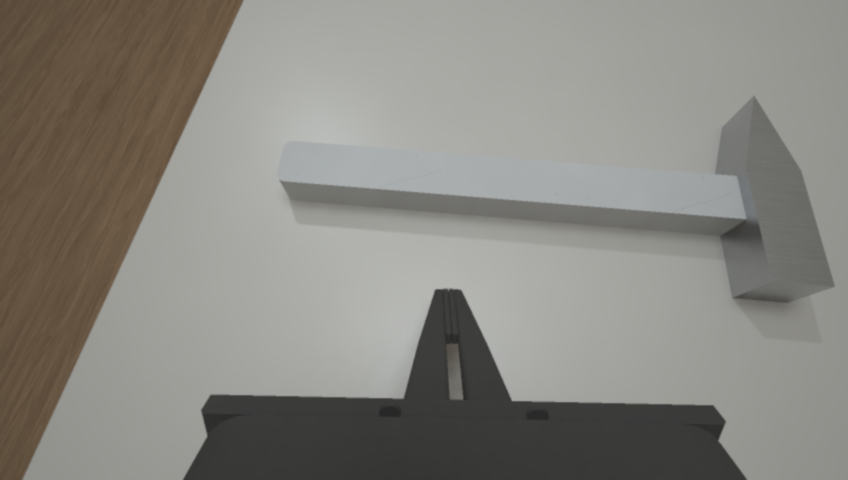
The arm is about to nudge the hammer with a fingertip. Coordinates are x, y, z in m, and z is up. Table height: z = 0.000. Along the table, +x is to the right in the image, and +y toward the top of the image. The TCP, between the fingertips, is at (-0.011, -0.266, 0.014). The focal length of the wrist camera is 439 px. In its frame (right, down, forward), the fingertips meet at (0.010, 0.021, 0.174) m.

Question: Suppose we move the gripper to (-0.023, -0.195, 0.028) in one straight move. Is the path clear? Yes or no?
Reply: Yes

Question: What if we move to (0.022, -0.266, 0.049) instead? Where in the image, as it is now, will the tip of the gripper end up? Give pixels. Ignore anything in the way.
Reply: (555, 263)

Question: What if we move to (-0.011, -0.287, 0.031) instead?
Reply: (452, 340)

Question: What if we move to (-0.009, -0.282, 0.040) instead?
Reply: (458, 318)

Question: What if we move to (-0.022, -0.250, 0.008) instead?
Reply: (419, 261)

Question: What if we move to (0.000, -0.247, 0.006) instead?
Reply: (472, 257)
